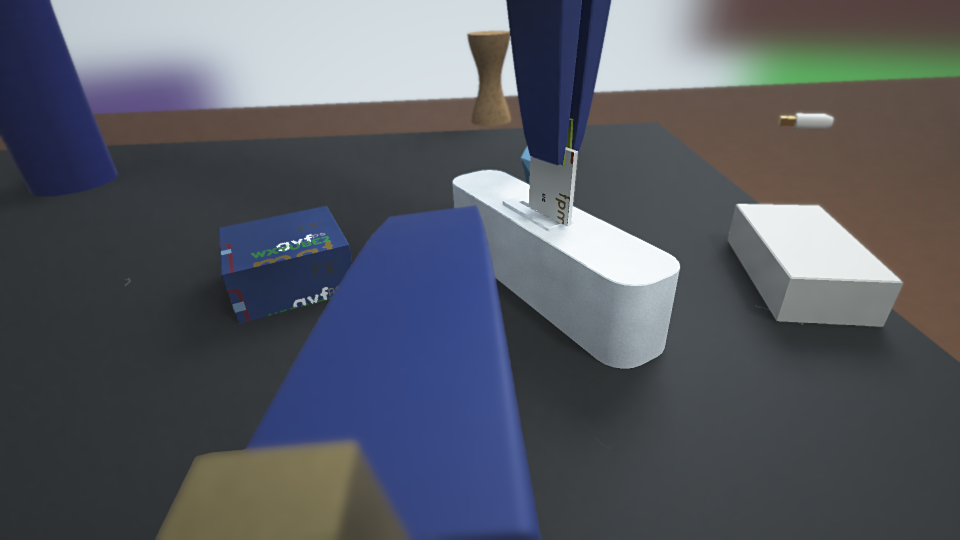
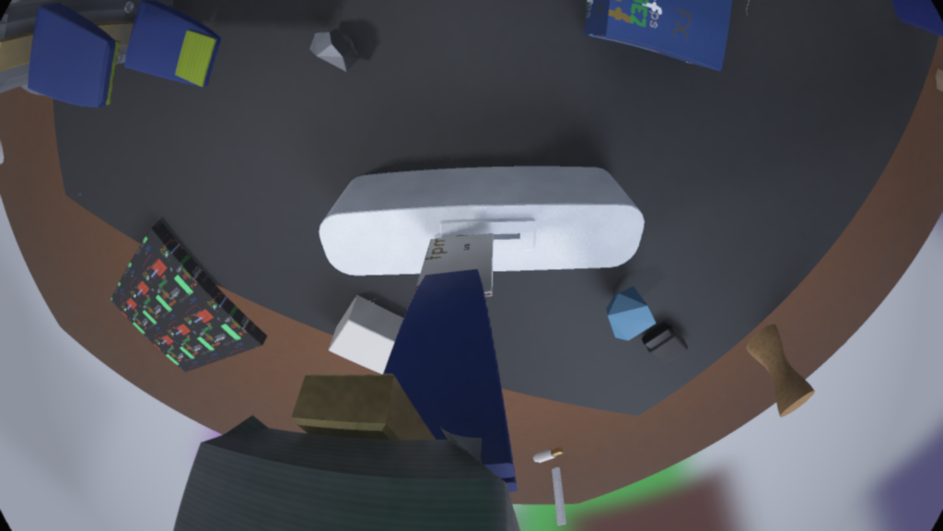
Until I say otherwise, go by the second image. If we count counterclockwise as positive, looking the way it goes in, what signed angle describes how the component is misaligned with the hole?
6.2°

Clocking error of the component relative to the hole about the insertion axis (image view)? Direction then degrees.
CCW 6.2 deg

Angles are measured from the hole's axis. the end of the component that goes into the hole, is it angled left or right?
right

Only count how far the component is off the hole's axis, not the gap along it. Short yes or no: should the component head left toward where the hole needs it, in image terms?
No
